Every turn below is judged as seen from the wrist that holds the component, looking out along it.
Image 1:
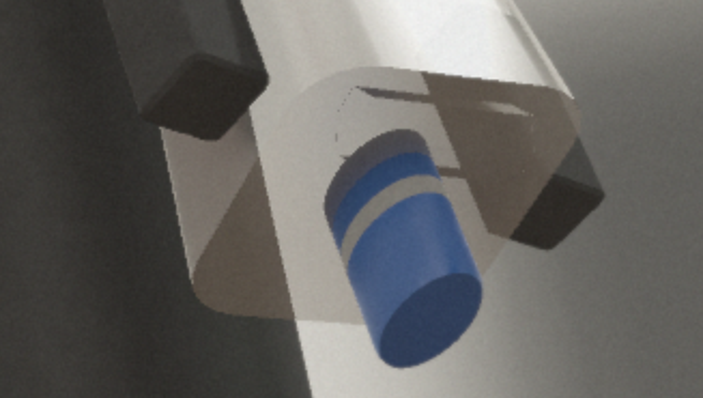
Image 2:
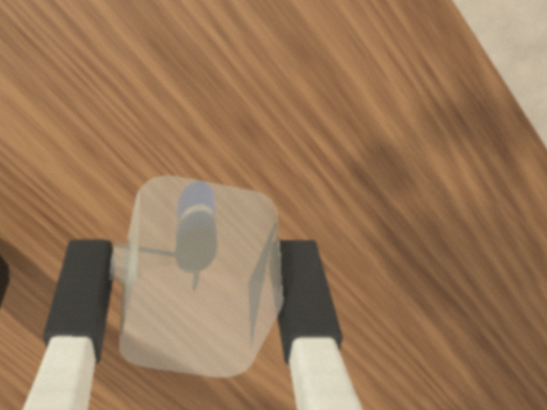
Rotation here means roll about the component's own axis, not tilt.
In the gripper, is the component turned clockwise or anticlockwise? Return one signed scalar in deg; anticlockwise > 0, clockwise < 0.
-13
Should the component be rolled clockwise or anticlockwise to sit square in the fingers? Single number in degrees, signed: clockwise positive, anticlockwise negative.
-13
